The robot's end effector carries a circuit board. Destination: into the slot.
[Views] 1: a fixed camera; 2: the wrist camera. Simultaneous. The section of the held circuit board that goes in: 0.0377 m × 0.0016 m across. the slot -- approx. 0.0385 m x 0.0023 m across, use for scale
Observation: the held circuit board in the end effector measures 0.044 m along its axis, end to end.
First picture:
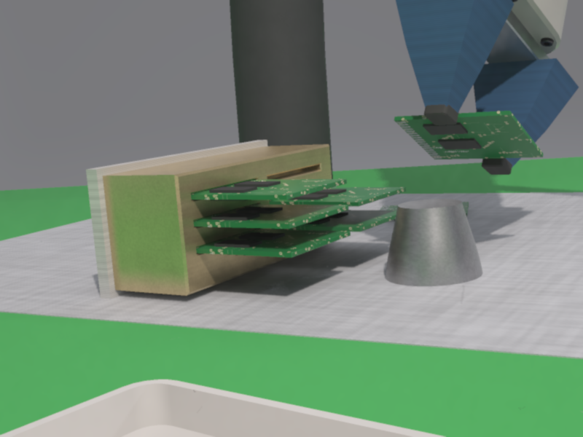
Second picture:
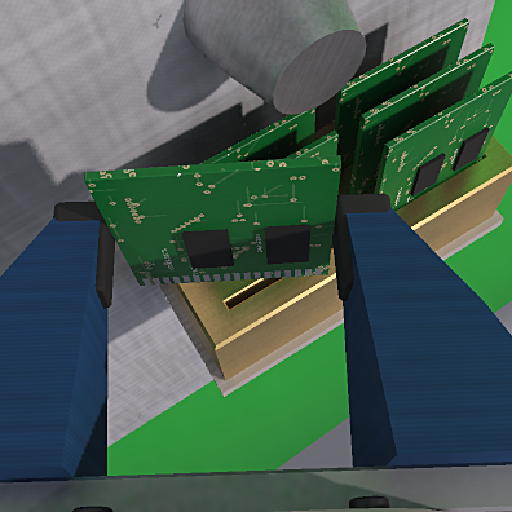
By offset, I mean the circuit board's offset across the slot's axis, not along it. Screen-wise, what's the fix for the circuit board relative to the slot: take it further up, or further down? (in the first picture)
Take it further down on the screen.

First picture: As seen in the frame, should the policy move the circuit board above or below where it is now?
Below

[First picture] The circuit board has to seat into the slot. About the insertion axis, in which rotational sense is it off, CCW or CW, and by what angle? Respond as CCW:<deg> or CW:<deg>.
CW:29

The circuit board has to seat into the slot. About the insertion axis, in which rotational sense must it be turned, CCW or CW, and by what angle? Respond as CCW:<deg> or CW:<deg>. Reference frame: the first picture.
CCW:29

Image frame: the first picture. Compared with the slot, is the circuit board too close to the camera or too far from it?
Too far

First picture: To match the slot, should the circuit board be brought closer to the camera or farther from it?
Closer

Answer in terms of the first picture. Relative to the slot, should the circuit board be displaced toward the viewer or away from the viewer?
Toward the viewer
